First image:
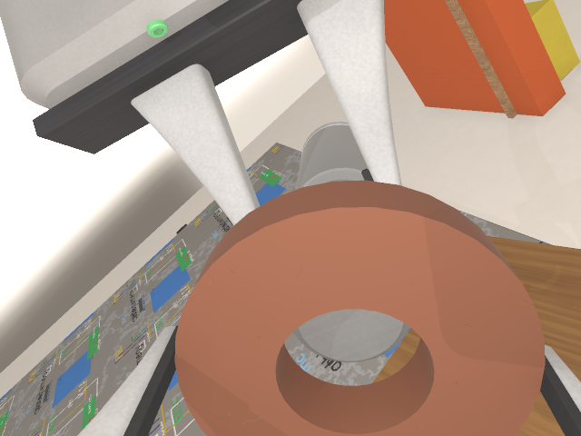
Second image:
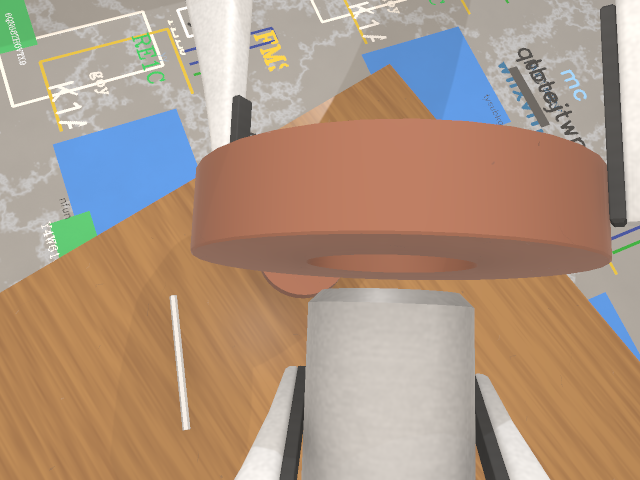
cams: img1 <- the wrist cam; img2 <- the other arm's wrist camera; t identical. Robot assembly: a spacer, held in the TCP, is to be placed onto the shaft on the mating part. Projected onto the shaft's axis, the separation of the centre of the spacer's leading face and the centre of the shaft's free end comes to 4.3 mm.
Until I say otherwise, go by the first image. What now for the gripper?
It's lined up and straight, so guide it straight on.
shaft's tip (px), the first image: [349, 318]
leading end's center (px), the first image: [350, 331]
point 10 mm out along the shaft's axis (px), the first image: [352, 350]
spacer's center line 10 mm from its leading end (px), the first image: [353, 367]
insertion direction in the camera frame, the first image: [0.07, -0.39, 0.92]
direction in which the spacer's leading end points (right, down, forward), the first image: [0.07, -0.39, 0.92]
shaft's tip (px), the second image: [389, 292]
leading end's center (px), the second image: [390, 264]
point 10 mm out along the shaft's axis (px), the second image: [390, 229]
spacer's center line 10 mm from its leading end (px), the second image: [391, 202]
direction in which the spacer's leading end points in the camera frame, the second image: [-0.04, 0.99, -0.15]
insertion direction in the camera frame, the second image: [-0.04, 0.99, -0.15]
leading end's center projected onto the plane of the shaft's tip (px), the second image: [389, 292]
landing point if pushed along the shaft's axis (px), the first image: [349, 318]
